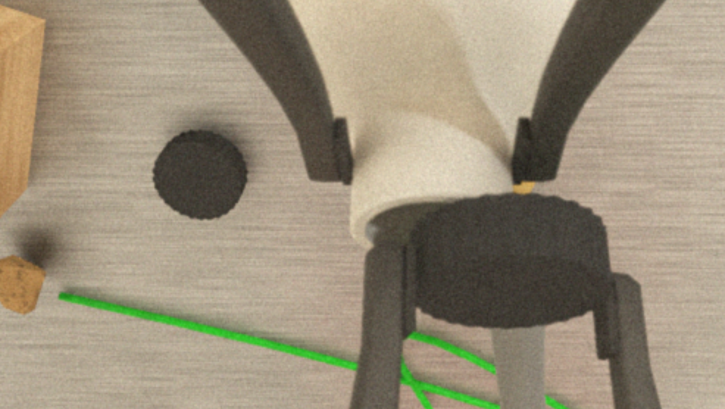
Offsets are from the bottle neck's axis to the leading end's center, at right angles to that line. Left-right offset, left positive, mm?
-13.9 mm
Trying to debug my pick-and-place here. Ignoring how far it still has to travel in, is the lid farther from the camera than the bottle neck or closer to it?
Farther
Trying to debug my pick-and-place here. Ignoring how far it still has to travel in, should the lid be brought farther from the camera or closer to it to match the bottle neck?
Closer
